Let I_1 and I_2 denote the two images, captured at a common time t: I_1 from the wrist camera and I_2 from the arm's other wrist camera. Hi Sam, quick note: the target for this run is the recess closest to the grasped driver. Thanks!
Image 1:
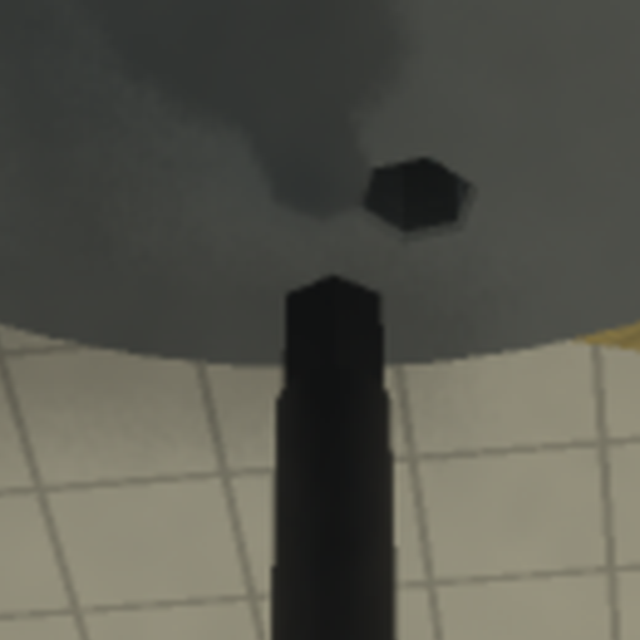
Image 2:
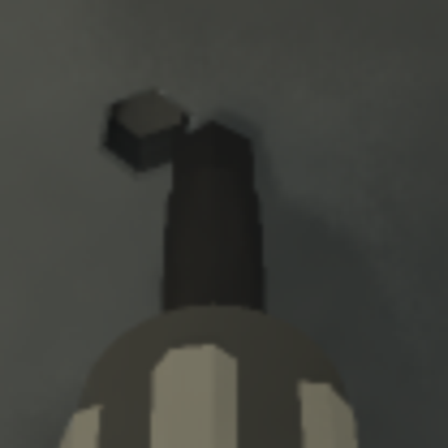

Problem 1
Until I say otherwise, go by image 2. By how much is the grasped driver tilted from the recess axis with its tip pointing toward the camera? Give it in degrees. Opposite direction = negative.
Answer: 4
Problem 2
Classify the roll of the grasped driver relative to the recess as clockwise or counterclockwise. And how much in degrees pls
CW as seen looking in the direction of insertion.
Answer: Counterclockwise, 11°
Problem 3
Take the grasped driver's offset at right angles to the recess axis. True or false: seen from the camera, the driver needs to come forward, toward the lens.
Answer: False
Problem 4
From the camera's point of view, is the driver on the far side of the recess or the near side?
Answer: The near side
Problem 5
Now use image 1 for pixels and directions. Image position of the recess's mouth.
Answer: [415, 200]
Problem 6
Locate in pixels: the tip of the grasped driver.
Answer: [333, 309]
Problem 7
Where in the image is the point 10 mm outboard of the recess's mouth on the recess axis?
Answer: [415, 296]
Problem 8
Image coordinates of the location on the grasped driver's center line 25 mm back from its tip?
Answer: [333, 570]
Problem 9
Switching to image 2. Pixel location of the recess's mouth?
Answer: [146, 134]
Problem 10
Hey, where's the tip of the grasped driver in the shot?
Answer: [213, 158]
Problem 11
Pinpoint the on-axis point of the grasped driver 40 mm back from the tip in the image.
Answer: [213, 401]
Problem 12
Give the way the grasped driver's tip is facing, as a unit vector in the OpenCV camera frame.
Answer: [-0.01, -0.47, 0.88]
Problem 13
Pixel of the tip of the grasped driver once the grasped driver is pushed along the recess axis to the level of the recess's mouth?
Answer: [209, 118]
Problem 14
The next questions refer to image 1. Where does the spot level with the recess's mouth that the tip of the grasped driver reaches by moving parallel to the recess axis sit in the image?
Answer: [337, 212]
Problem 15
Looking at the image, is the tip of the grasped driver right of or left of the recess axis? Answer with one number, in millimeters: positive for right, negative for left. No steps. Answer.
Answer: -6.2
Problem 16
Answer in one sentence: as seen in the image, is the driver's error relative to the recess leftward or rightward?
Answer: Its error is leftward.
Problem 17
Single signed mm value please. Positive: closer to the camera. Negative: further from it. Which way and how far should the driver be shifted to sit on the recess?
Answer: 1.5
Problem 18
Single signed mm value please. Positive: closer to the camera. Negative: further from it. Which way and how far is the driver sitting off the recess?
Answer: -1.5
